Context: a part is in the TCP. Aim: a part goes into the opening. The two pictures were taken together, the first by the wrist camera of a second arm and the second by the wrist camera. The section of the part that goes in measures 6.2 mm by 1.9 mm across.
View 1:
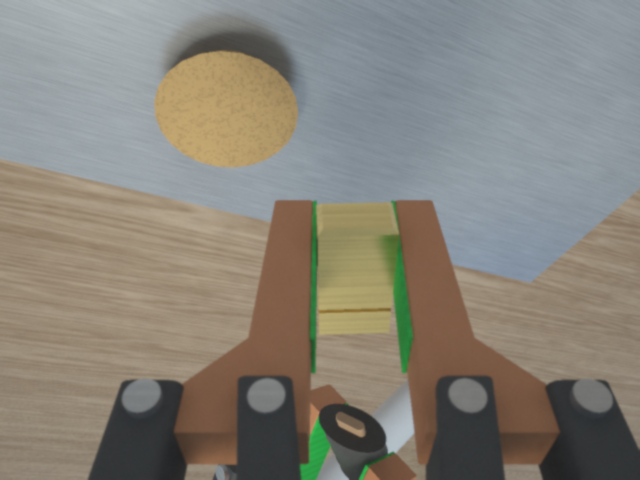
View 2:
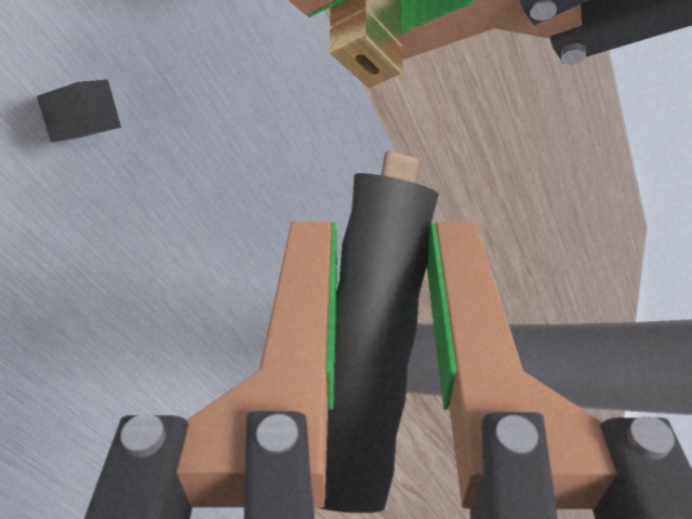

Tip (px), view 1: (349, 421)
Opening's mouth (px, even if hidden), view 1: (352, 318)
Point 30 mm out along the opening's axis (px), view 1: (348, 412)
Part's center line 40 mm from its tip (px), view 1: (362, 462)
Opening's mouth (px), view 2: (367, 64)
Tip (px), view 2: (402, 155)
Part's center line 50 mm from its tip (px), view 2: (350, 460)
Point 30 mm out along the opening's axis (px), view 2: (368, 209)
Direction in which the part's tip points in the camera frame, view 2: [0.17, -0.98, 0.10]
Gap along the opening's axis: 22 mm
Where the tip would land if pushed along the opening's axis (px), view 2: (398, 48)
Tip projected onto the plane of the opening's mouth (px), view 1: (353, 348)
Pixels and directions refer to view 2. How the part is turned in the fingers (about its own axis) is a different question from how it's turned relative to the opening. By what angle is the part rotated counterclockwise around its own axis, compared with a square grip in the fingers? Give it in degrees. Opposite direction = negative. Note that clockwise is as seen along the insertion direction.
-22
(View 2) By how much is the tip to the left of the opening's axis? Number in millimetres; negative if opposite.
-6
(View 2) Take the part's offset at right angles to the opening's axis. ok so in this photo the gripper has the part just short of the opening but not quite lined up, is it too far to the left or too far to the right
too far to the right
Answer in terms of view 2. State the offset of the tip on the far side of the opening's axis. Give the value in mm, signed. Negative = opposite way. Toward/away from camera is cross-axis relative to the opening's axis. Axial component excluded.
-4
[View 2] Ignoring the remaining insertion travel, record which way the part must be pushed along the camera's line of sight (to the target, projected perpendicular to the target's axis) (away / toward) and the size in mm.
Away, 4 mm
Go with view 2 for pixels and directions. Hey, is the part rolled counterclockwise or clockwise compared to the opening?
Counterclockwise
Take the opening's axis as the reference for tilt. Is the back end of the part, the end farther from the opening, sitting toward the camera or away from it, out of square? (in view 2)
Away from it
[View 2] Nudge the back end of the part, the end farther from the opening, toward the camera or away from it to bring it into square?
Toward the camera
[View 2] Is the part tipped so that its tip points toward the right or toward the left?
Its tip points toward the right.
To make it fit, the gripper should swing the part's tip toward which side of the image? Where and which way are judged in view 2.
Left
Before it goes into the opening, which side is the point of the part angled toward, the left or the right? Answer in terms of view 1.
It's angled toward the left.
